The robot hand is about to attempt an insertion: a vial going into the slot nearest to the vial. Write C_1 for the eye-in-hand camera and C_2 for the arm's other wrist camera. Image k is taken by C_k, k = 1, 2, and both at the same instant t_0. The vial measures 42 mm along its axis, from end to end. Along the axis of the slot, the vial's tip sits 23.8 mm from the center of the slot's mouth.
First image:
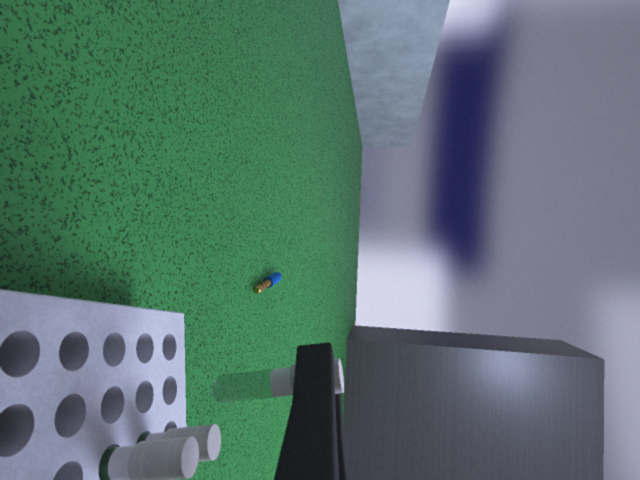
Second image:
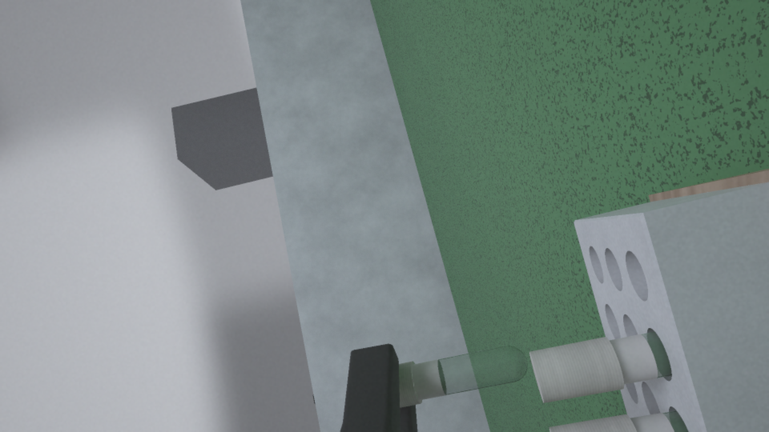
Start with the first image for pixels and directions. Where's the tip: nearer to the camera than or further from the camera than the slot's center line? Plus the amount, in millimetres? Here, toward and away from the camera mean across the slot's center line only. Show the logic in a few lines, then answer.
The first image: tip at (212, 389), slot at (144, 396)
The second image: tip at (526, 360), slot at (632, 336)
Let g be the gap along the axis, d the offset away from the first image's camera, and s the offset downward in the first image
s ≈ 0.3 mm
In the first image it looks 19.7 mm out along the axis: 0.84 g + 0.54 d = 19.7
In the second image it looks 0.7 mm across the axis (down is positive): -0.94 d + 0.34 s = 0.7
Solving: g = 23.9 mm, d = -0.6 mm
Answer: Nearer, 0.6 mm
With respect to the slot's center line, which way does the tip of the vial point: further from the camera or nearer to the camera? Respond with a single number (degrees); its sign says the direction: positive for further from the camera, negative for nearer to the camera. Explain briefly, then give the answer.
If it were straight, the vial would be seen about 66° from end-on
It's seen about 66° from end-on
Its back end leans 66 - 66 = 0°
Answer: 0
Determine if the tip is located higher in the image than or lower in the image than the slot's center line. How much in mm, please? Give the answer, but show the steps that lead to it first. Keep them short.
Tip at (212, 389), slot at (144, 396)
Gap along the axis ≈ 23.8 mm
Pushed straight in, it lands at (143, 397)
Its miss has a component of 1.0 px toward the bottom of the picture
Scale that way ≈ 3.29 px/mm
Offset = 1.0 / 3.29 = 0.3 mm
Answer: Lower, 0.3 mm
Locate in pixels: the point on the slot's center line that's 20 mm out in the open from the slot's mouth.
(202, 390)
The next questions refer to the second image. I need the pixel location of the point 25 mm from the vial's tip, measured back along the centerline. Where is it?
(423, 380)
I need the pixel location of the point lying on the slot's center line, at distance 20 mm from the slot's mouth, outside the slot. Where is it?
(542, 353)
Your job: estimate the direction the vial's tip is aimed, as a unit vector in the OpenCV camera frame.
[0.95, -0.25, -0.18]
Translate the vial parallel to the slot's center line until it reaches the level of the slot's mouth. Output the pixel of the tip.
(633, 339)
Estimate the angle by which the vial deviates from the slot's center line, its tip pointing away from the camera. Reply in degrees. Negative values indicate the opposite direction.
0
